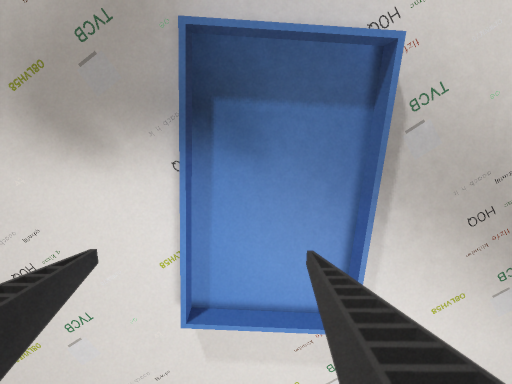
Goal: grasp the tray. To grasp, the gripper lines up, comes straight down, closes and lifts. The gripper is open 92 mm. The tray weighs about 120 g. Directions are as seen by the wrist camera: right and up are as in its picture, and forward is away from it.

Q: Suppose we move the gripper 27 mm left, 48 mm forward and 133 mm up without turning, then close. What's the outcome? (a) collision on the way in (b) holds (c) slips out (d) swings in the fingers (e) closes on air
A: a
